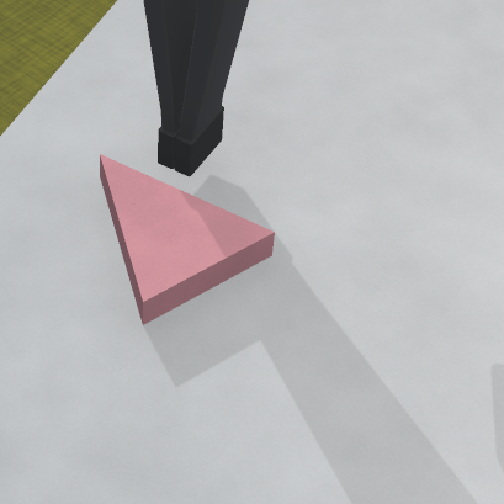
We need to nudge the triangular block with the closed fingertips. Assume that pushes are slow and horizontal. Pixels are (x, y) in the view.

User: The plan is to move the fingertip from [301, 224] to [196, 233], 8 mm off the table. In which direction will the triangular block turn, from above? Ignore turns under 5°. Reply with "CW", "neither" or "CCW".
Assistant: CW
